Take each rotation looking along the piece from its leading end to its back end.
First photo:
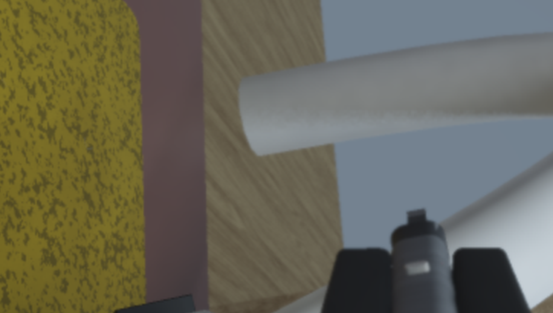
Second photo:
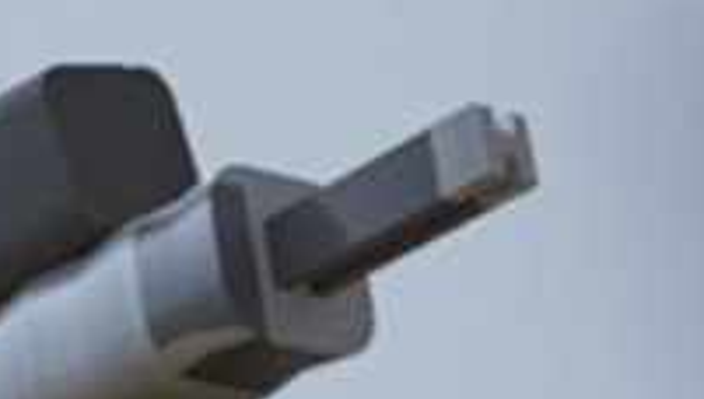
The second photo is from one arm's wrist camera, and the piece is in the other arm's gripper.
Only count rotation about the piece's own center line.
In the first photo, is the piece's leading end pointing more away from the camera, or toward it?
Away
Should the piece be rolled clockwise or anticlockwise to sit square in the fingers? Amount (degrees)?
Anticlockwise, 12 degrees
